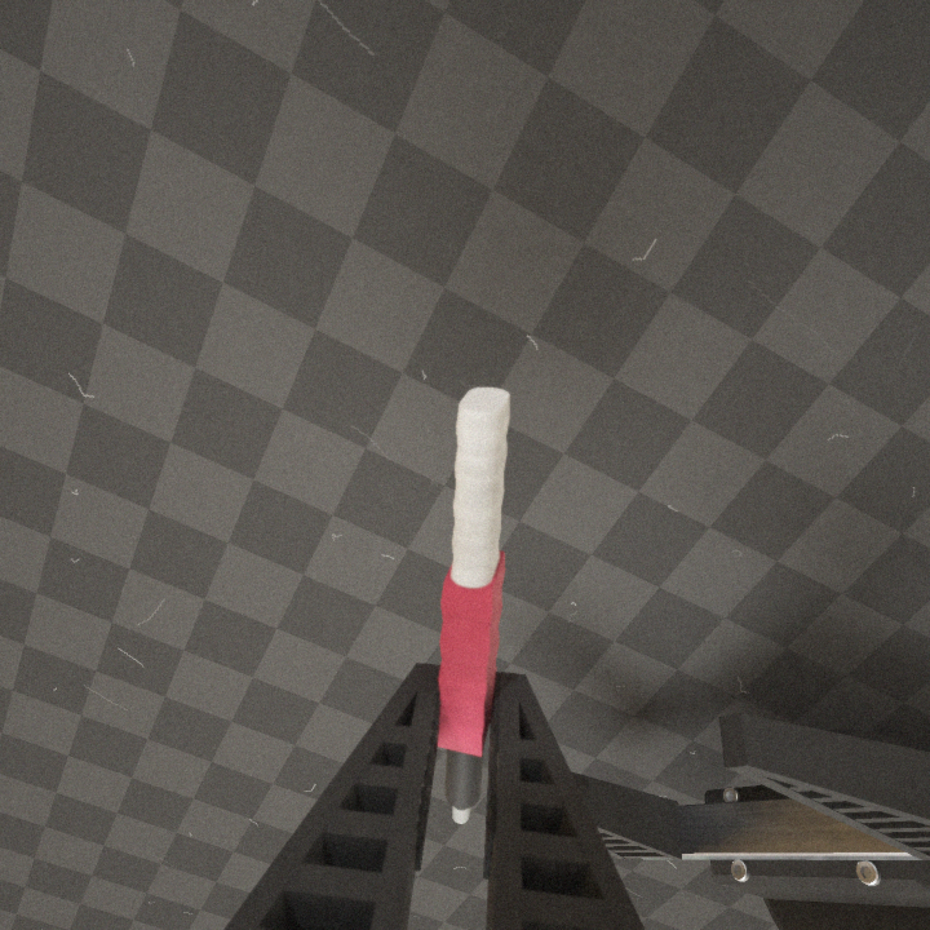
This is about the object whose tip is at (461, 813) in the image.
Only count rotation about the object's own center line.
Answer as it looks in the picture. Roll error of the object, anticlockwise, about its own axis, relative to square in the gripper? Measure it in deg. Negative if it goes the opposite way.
-9.1
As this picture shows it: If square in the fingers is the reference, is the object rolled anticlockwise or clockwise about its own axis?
Clockwise
